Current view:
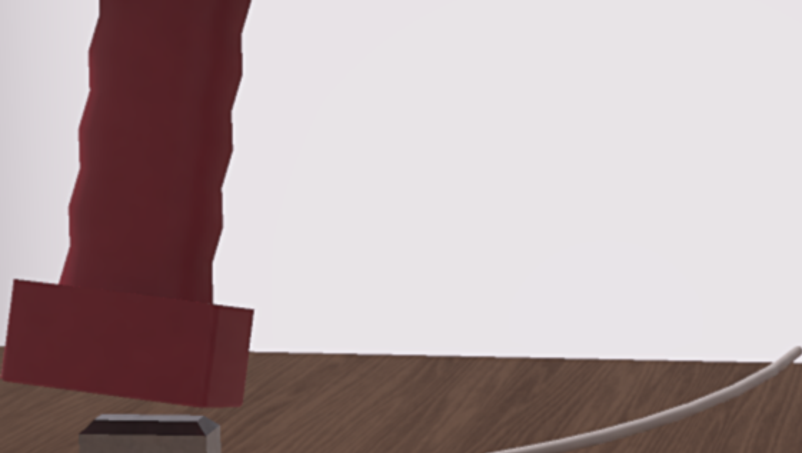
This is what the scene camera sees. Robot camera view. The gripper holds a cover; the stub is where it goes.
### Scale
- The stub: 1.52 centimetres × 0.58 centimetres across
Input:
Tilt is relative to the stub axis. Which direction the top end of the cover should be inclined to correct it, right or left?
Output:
It should be inclined to the left.
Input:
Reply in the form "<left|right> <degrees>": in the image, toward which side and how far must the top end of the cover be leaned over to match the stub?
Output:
left 10
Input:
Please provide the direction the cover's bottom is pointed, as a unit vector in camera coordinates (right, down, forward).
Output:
[-0.13, 0.99, 0.00]
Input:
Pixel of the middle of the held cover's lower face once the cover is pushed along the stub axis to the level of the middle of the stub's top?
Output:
x=125, y=424
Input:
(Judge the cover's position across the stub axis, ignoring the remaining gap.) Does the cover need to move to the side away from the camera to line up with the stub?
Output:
Yes
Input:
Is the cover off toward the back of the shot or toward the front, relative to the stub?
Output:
Toward the front
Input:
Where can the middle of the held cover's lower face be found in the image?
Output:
x=123, y=394
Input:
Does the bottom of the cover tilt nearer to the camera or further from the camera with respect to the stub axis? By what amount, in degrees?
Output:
nearer, 9°
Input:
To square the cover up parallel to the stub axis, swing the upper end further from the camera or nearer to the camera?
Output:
nearer
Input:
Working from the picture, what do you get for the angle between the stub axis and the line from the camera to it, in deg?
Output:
78°
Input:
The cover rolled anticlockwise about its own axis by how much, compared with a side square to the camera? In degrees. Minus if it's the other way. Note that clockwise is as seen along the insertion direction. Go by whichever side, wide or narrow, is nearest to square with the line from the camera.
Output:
-20
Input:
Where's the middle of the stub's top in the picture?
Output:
x=149, y=417
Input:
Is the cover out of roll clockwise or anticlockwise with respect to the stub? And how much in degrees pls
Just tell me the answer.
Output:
clockwise, 3°
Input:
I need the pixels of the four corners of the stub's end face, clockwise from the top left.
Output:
x=94, y=419, x=102, y=414, x=203, y=415, x=196, y=421
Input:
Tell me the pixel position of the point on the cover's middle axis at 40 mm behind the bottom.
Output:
x=167, y=49
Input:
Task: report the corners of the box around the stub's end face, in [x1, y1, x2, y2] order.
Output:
[94, 414, 203, 421]
